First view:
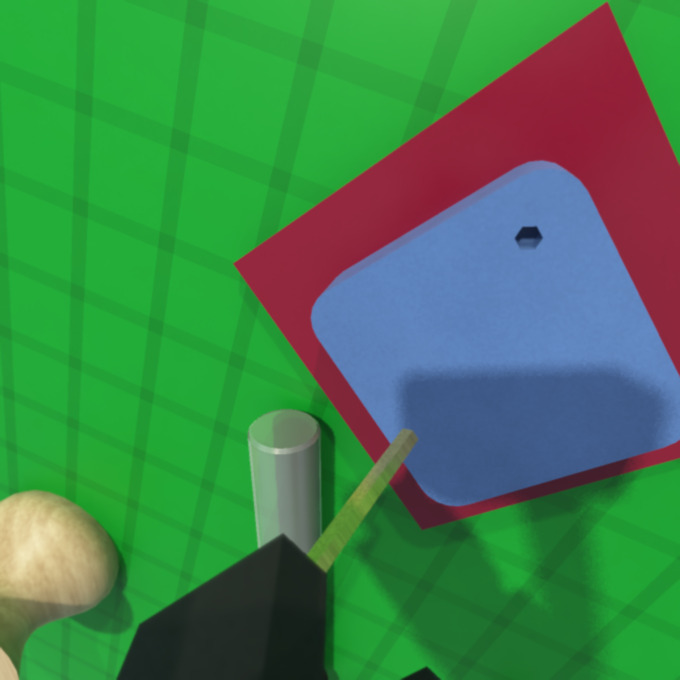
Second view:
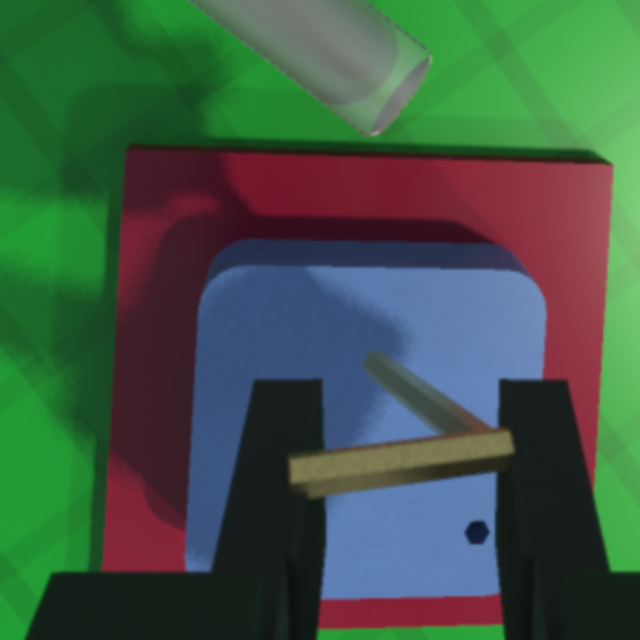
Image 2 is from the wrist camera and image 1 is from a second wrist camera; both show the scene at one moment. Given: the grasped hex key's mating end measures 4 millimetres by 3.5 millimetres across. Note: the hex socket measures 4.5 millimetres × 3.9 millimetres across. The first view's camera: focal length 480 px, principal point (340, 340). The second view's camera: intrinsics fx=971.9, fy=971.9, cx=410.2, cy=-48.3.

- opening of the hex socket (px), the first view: (528, 238)
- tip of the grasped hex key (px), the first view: (409, 436)
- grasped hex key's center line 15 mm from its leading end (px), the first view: (371, 488)
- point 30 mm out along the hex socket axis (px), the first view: (549, 299)
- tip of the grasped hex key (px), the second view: (374, 363)
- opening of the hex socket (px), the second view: (477, 532)
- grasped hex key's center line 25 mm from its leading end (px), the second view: (413, 393)
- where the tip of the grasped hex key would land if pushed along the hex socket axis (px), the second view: (369, 332)
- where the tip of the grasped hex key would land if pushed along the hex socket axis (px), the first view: (416, 403)

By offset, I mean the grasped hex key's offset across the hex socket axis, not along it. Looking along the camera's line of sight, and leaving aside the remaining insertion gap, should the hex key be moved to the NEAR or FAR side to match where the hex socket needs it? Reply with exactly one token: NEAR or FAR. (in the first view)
NEAR

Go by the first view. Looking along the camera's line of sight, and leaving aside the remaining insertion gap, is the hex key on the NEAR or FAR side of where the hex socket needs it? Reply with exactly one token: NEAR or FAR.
FAR

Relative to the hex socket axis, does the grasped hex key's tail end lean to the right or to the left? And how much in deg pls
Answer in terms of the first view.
left, 16.5°

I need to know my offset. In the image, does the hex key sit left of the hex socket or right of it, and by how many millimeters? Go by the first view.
Left of it, 17.6 mm

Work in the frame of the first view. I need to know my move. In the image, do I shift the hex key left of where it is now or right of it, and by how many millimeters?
Right of it, 17.6 mm

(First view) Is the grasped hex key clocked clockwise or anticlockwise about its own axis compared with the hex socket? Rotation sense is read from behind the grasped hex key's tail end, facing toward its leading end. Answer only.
anticlockwise

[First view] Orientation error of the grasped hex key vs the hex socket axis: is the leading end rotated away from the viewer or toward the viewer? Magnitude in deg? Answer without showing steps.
toward, 3.2°

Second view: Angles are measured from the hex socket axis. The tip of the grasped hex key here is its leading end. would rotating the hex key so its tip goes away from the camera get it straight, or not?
no

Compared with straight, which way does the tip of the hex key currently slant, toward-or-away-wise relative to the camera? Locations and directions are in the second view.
Away from the camera
